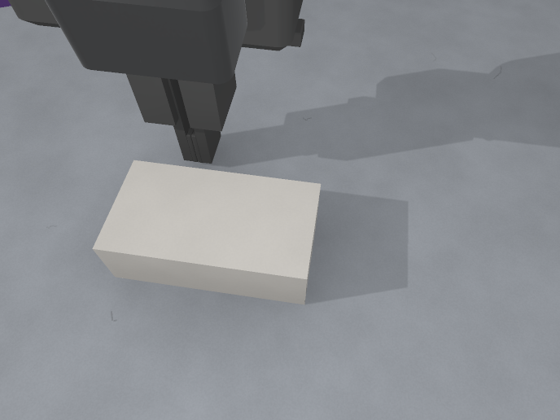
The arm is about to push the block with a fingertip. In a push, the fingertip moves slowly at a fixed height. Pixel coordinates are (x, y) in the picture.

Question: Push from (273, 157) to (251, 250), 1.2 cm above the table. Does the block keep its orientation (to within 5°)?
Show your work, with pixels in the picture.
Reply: In the picture, it goes mostly down.
The center of mass is at (217, 230).
The push's line passes right of the center of mass.
Pushing down, right of the center of mass, turns it clockwise.
Answer: No.
